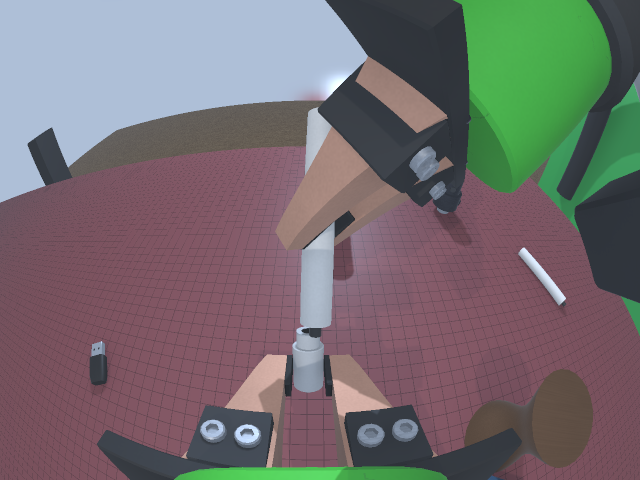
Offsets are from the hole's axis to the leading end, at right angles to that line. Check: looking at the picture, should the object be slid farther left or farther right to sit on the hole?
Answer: Farther left
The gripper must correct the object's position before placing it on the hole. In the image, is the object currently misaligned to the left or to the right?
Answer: To the right
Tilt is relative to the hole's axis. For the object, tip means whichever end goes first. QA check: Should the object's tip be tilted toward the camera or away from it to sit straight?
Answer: The tip should be tilted 2° away from the camera.
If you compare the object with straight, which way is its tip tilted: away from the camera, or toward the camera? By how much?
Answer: Toward the camera, 2 degrees
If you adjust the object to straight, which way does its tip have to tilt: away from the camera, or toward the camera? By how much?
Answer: Away from the camera, 2 degrees
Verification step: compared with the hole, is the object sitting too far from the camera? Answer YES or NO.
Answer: NO
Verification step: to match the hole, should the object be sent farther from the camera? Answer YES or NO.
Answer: YES
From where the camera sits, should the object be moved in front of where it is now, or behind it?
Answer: behind
